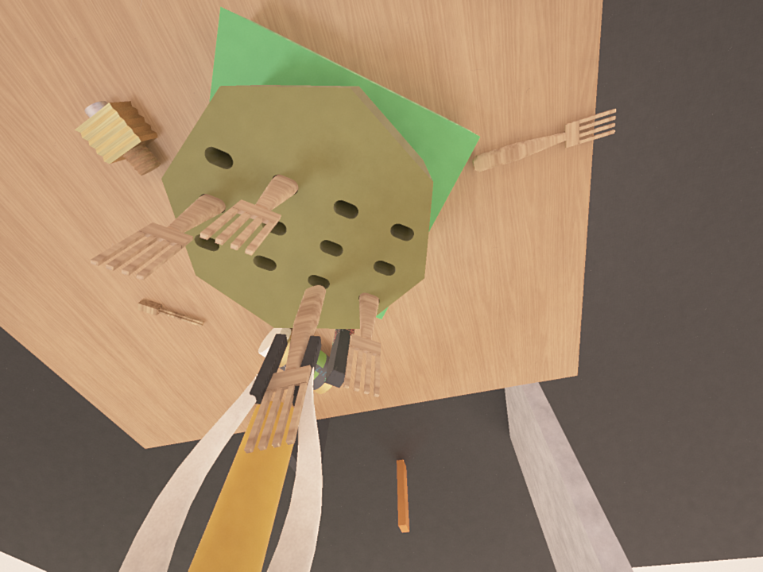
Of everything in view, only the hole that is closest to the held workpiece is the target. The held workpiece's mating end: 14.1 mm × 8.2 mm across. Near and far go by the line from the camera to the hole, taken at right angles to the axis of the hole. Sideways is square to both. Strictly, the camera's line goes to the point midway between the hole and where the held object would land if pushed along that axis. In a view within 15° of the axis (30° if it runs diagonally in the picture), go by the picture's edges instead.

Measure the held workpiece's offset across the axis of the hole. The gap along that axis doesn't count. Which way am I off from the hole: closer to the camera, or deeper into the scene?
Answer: Deeper into the scene.
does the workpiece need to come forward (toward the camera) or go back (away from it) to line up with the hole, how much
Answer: forward, 2.3 mm
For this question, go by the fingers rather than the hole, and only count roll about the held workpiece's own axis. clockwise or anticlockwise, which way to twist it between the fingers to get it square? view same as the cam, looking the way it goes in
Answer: clockwise
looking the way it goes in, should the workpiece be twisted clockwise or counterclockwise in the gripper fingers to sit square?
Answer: clockwise
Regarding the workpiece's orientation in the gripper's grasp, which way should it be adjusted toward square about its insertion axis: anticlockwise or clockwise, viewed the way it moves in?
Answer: Clockwise
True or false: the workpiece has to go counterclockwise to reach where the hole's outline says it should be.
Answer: False.
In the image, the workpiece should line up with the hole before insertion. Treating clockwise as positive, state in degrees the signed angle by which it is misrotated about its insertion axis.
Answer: -38°
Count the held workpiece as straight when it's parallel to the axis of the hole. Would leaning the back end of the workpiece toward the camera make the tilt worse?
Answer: Yes
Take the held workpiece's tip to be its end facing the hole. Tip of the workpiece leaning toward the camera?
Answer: No
